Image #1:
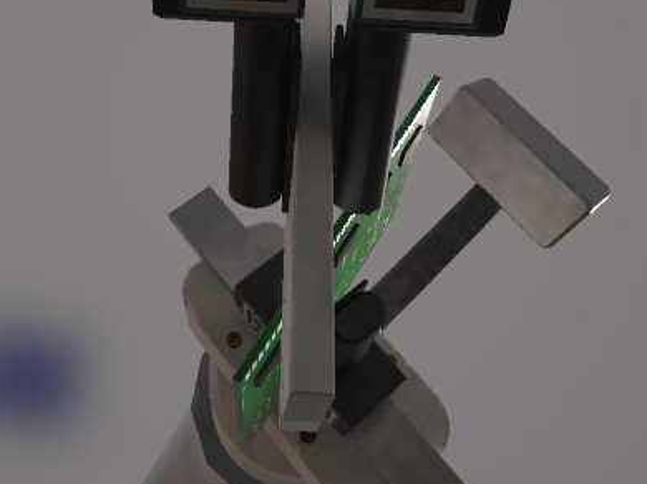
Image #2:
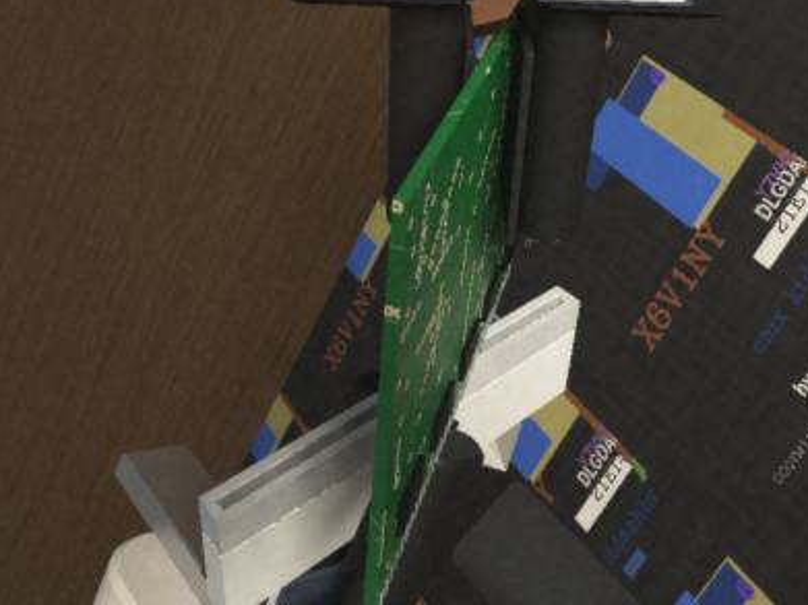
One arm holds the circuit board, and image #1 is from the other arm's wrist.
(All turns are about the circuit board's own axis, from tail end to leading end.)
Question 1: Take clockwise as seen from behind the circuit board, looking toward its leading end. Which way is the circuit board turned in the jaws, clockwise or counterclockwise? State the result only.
Clockwise
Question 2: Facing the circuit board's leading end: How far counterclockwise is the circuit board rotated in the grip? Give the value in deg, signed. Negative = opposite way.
+17
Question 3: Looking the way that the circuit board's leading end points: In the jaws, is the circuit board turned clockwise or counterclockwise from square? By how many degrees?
17° clockwise
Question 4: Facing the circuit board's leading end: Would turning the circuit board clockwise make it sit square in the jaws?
Yes
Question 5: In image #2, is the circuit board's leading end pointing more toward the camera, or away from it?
Away
